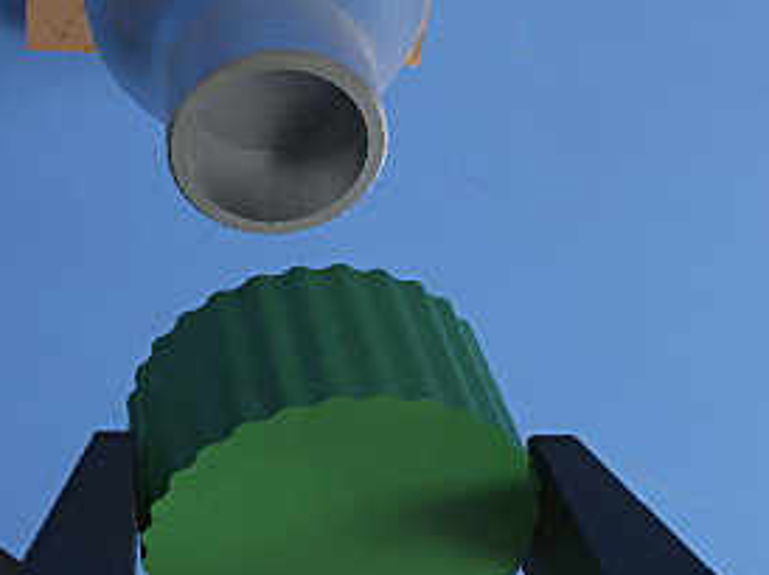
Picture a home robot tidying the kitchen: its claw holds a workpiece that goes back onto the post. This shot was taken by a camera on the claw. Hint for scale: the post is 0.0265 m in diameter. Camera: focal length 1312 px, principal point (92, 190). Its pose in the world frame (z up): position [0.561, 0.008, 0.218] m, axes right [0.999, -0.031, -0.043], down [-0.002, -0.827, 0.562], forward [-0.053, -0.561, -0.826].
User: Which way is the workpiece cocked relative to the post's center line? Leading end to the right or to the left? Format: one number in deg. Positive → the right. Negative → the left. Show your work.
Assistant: Leading end at (305, 404)
10 mm back along its center line: (326, 485)
If it were straight, that would be at (315, 484)
The difference has a component of 10.7 px to the right
At about 11.53 px/mm, that's 10.7 / 11.53 = 0.9 mm
Its back end leans asin(0.9 / 10) = 5° that way, so its leading end points to the left
Final answer: -5

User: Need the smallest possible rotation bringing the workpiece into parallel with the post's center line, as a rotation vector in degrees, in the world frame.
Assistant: [-1, -6, 0]

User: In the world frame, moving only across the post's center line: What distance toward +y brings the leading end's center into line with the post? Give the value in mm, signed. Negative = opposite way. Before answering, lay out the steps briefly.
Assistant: Move to the right ≈ 0.6 mm, along [0.99, 0.16, 0.00]
Move further from the camera ≈ -1.7 mm, along [0.16, -0.99, 0.00]
y: 0.6 × 0.16 + -1.7 × -0.99 = 1.8 mm
Final answer: 1.8

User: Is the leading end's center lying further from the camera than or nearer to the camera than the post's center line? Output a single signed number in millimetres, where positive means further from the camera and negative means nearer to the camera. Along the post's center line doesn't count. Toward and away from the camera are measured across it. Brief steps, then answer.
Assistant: Leading end at (305, 404), post at (276, 148)
Gap along the axis ≈ 42.1 mm
Pushed straight on, it lands at (273, 161)
Its miss has a component of 11.8 px further from the camera
Scale that way ≈ 6.98 px/mm
Offset = 11.8 / 6.98 = 1.7 mm
Final answer: 1.7

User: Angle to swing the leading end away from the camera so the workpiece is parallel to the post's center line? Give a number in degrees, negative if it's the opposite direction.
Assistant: 2

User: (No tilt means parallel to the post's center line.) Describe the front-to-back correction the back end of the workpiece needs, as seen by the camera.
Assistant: Leaning toward the camera

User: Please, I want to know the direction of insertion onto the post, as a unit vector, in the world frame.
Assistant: [0.00, 0.00, -1.00]

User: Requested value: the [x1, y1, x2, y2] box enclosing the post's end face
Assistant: [171, 55, 384, 234]

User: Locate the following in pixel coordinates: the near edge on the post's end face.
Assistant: (264, 56)

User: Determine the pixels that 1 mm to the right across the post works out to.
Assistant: 8.4

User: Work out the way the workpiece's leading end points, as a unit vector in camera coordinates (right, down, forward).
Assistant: [-0.05, -0.58, 0.82]
